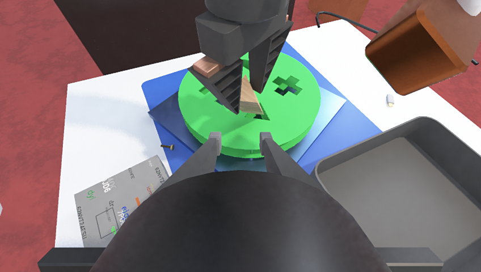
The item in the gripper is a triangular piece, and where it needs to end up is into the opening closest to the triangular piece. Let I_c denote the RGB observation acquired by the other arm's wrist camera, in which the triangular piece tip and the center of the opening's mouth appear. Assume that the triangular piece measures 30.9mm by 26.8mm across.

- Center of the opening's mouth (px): (258, 112)
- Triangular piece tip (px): (254, 107)
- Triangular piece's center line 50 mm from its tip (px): (249, 101)
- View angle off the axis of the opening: 40°
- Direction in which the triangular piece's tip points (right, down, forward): [0.17, 0.02, 0.99]
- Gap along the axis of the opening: 13.2 mm
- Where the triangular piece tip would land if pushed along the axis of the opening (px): (253, 113)
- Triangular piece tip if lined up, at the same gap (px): (258, 106)
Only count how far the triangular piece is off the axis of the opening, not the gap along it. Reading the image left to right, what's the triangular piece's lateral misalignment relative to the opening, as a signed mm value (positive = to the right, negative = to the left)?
-6.3 mm
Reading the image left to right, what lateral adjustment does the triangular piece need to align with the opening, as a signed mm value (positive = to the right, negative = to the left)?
+6.3 mm
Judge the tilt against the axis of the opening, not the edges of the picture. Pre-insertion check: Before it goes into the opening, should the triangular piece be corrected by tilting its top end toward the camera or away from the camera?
Its top end should be tilted 33° away from the camera.
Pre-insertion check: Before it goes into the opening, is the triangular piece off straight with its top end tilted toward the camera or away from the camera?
Its top end is tilted 33° toward the camera.
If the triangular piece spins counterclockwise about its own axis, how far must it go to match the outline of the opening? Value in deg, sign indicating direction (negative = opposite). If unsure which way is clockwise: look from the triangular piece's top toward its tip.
0
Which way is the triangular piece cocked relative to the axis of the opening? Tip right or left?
Right
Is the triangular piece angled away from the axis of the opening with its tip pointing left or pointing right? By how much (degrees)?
Right, 6°
